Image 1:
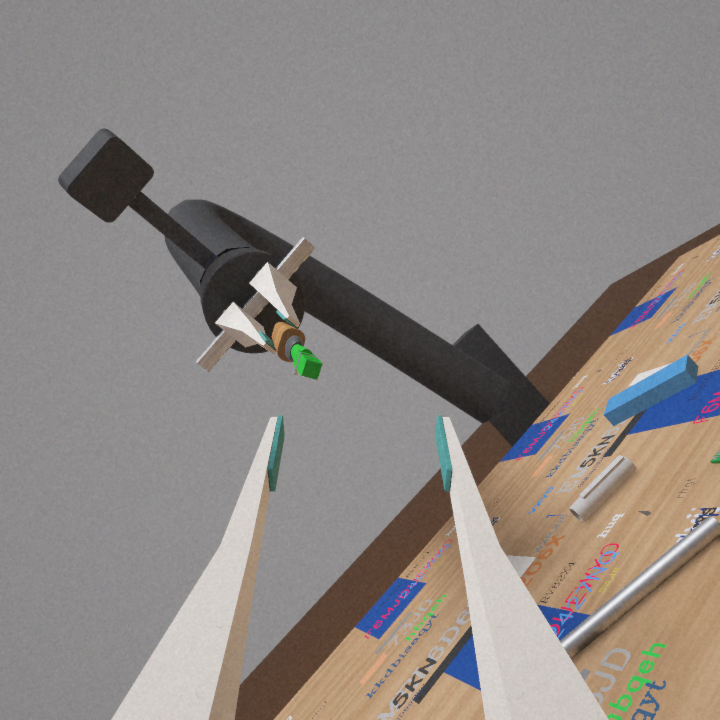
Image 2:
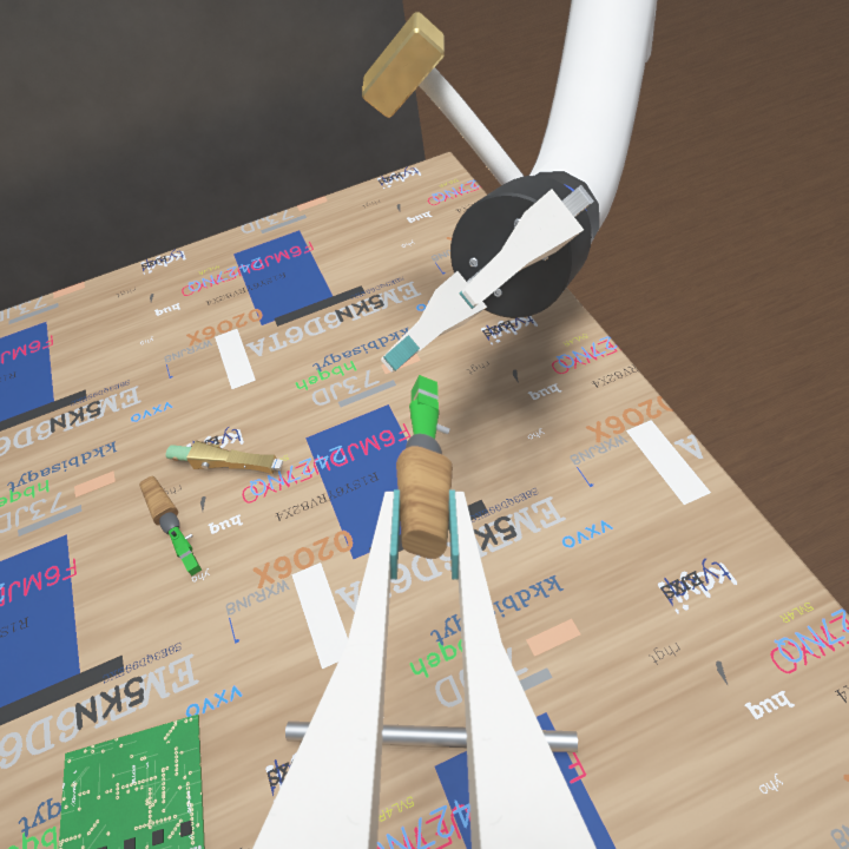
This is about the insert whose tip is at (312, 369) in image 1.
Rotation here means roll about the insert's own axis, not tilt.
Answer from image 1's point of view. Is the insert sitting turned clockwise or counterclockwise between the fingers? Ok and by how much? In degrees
counterclockwise, 24 degrees
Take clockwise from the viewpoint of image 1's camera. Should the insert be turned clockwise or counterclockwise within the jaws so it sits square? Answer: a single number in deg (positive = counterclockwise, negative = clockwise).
-24
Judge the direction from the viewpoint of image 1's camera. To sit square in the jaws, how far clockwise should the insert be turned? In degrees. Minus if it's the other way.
24
